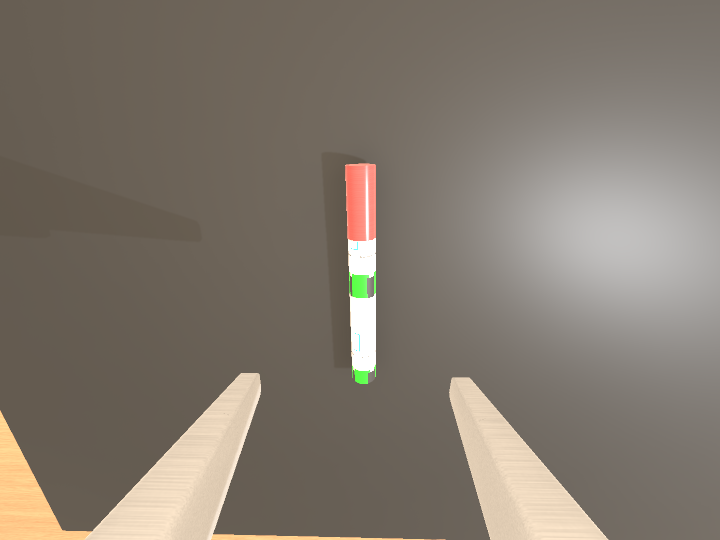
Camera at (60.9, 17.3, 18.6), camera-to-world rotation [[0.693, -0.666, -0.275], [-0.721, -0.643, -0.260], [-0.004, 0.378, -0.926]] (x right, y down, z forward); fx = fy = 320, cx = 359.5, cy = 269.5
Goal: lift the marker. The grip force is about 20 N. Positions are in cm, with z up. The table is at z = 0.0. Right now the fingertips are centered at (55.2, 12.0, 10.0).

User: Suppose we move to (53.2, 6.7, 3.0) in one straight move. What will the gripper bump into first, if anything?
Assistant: Nothing

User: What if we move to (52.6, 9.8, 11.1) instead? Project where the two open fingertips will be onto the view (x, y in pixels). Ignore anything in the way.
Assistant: (256, 481) and (442, 484)

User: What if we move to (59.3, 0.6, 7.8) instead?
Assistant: (524, 435) and (664, 438)
